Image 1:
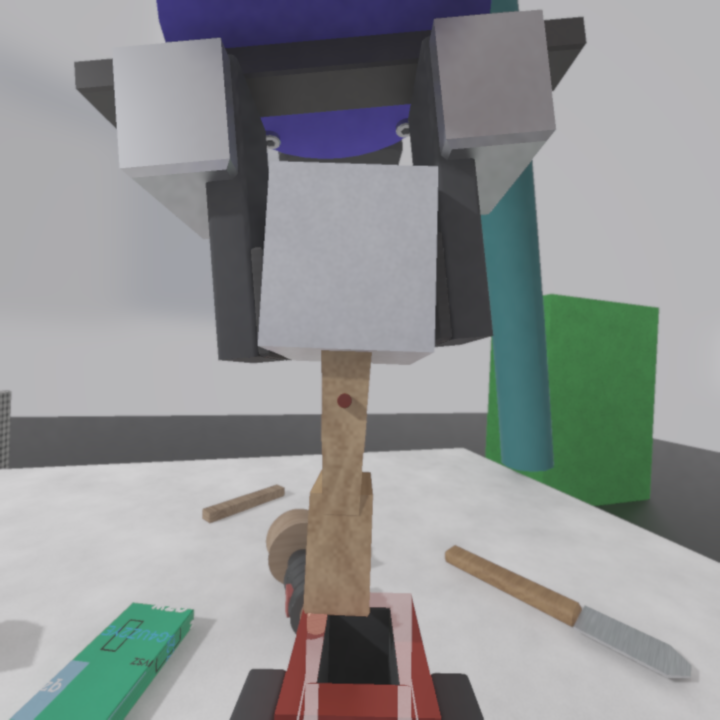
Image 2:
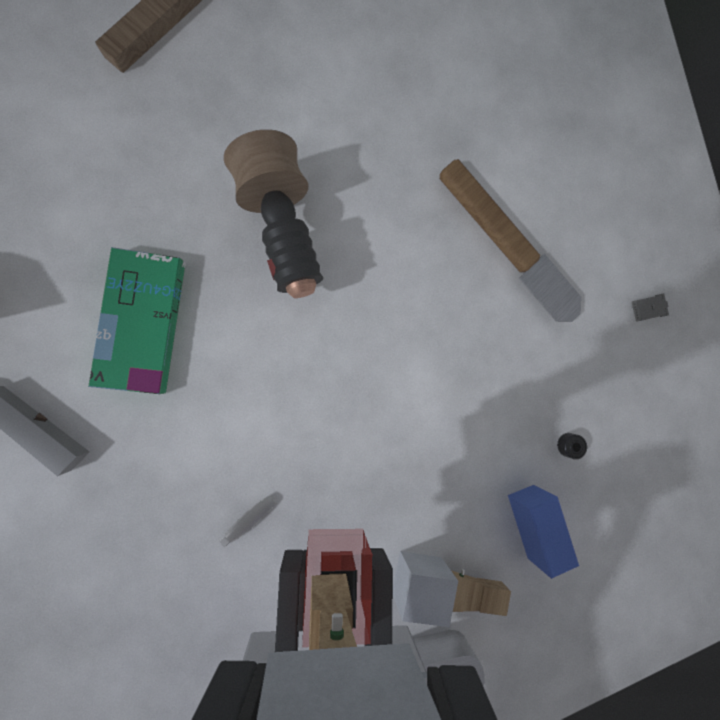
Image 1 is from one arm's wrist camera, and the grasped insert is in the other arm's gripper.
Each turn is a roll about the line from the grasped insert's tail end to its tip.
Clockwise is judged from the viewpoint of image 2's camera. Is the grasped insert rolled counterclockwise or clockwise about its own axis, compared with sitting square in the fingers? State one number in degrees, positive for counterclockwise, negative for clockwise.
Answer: 0.0
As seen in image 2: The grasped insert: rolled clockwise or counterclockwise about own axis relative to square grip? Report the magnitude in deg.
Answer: 0.0°
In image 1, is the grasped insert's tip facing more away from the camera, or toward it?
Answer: away
